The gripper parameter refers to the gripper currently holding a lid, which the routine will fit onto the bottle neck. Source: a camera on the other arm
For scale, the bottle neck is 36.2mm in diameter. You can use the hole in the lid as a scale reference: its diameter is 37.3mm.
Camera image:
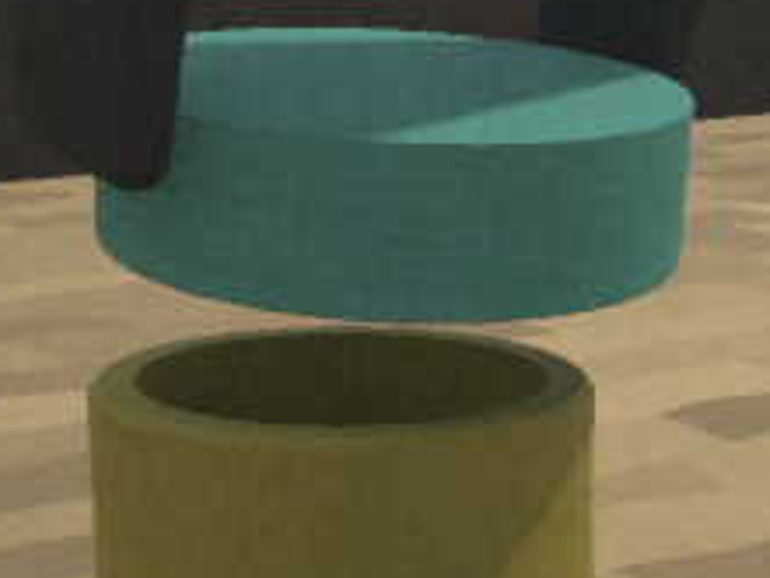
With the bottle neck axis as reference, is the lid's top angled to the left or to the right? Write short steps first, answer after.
Lower end at (391, 241)
10 mm back along its center line: (396, 97)
If it were straight, that would be at (389, 95)
The difference has a component of 6.0 px to the right
At about 14.62 px/mm, that's 6.0 / 14.62 = 0.4 mm
Its top leans asin(0.4 / 10) = 2° that way, so its lower end points to the left
=> right

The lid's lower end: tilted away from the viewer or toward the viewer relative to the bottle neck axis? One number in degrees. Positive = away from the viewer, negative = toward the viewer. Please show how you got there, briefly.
If it were straight, the lid would be seen about 81° from end-on
It's seen about 76° from end-on
Its top leans 81 - 76 = 5° toward the viewer, so its lower end points away from the viewer
=> 5
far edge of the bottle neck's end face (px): (345, 326)
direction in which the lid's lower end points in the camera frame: [-0.07, 0.91, 0.41]
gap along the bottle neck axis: 9.6 mm
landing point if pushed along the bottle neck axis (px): (392, 375)
